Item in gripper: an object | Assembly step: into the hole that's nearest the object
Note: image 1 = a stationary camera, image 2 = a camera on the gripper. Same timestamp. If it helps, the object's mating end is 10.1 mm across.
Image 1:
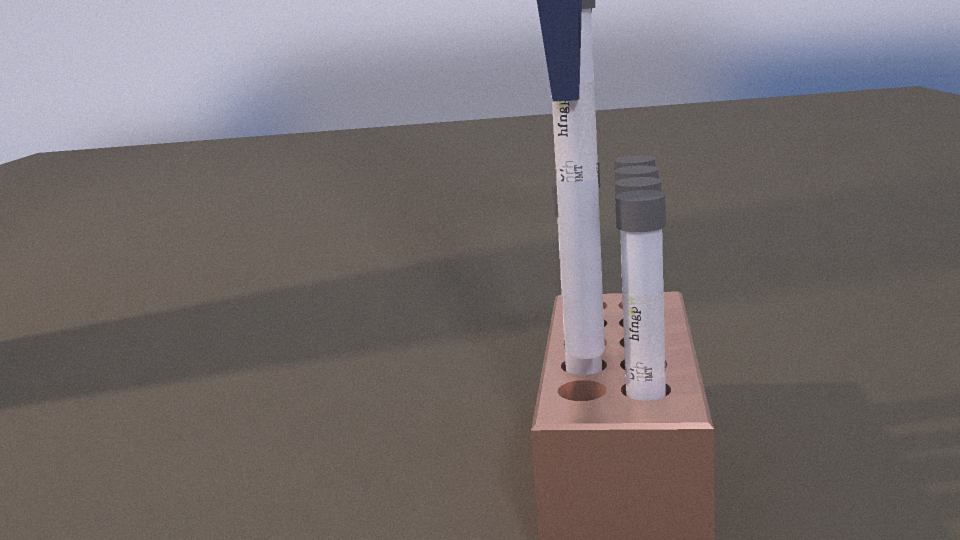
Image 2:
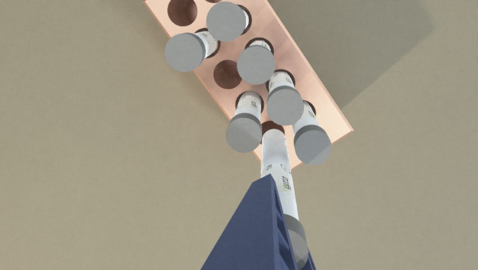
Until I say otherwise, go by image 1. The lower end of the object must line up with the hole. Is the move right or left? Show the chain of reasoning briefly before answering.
Tip at [585, 352], hole at [582, 390]
Gap along the axis ≈ 10.9 mm
Pushed straight in, it lands at [587, 390]
Its miss has a component of 5.2 px right
Scale that way ≈ 3.82 px/mm
Offset = 5.2 / 3.82 = 1.4 mm
So: Left

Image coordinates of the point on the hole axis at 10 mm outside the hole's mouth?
[580, 355]

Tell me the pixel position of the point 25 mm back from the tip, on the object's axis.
[580, 260]

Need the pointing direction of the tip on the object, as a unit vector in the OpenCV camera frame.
[0.08, 0.95, 0.29]

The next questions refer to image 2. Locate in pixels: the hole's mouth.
[270, 134]

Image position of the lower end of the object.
[273, 139]

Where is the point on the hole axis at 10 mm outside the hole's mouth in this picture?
[270, 140]

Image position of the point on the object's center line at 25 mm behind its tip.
[275, 158]

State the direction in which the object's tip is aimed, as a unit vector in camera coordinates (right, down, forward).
[0.06, -0.27, 0.96]

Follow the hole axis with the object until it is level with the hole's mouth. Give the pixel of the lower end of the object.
[273, 133]
